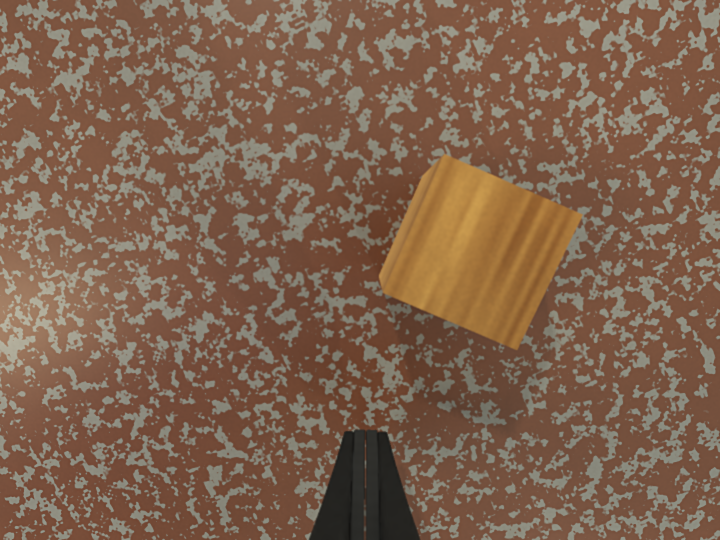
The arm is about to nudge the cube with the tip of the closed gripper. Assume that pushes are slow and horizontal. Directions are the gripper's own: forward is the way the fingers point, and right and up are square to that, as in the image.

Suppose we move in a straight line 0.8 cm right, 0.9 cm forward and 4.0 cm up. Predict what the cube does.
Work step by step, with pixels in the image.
The push goes from (365, 457) to (406, 275).
In the image, it goes mostly up.
The center of mass is at (463, 250).
The push's line passes left of the center of mass.
Pushing up, left of the center of mass, turns it clockwise.
Answer: It slides, and turns clockwise by about 25° (seen from above).
